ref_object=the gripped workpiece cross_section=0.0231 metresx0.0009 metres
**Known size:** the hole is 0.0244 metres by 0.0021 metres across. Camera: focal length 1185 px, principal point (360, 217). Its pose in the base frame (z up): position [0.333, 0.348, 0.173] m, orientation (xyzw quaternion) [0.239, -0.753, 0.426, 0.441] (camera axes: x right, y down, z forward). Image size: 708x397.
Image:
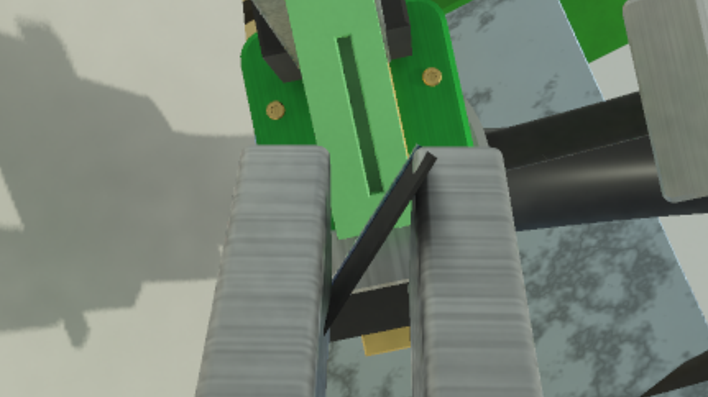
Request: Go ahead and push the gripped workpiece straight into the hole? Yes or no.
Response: No. Tilt the gripped workpiece's back end 3 deg down in the image, pivoting on its tip. Twist it 44 deg counterclockwise, as seen from its back end. Shift the gripped workpiece 3 mm left and 13 mm up in the image. Then guide it straight in.

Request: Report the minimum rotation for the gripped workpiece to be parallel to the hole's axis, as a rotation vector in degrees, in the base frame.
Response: [-2, 0, 2]

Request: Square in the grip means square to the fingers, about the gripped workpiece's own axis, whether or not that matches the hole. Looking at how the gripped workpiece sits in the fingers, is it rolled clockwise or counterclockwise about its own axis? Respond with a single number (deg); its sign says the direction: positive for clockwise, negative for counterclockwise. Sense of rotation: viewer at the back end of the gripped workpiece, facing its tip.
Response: 32

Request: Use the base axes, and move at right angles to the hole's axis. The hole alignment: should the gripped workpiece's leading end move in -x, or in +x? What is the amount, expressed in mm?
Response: +x, 12 mm

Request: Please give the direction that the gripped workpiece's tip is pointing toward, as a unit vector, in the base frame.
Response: [-0.40, -0.90, -0.20]

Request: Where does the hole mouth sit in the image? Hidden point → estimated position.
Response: (360, 116)

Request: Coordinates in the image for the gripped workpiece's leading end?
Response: (376, 213)

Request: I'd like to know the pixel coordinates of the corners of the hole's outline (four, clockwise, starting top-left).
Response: (336, 38), (350, 35), (383, 192), (369, 195)

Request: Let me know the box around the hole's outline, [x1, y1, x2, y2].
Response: [336, 35, 383, 195]

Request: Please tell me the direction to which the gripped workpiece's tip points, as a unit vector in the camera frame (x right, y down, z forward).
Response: [0.01, -0.09, 1.00]

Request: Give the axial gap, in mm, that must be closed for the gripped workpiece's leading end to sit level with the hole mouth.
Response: Unclear from nearly end-on: roughly 0 to 18 mm. A side view would help.

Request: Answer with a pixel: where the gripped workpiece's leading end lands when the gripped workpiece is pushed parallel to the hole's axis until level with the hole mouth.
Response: (376, 203)

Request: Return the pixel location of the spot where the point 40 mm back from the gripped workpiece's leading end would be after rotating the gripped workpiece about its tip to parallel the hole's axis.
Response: (374, 262)
